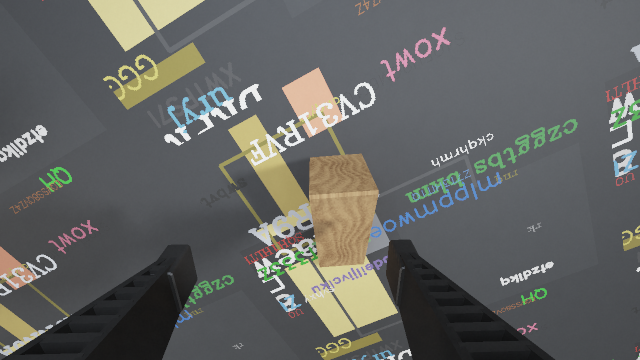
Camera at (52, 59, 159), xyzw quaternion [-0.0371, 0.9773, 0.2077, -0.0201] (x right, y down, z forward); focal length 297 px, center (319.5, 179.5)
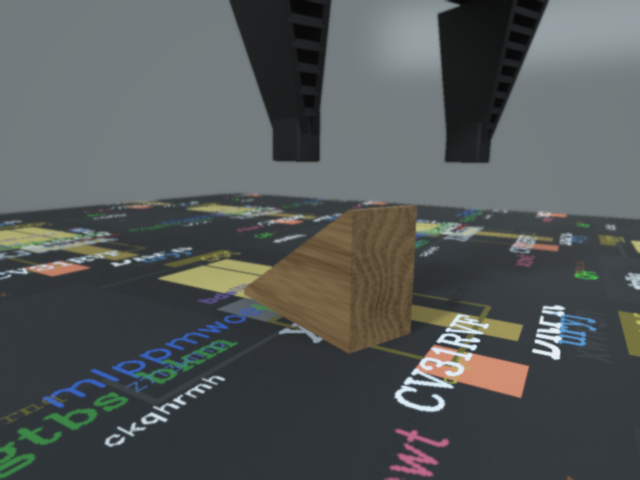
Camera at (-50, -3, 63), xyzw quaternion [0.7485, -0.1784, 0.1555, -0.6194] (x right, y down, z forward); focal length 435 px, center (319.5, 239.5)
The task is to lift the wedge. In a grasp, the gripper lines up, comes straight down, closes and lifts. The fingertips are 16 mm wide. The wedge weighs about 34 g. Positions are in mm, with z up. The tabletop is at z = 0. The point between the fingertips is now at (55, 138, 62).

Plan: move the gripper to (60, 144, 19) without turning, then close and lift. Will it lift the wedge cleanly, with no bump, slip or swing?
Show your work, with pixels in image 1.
Open fingertips: (214, 218) and (358, 215)
Their height above the table: 19 mm
Way in: a finger hits the wedge at (366, 218).
Answer: No

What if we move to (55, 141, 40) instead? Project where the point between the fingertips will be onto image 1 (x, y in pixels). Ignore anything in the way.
(294, 234)

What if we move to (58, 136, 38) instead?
(288, 224)

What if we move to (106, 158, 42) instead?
(187, 261)
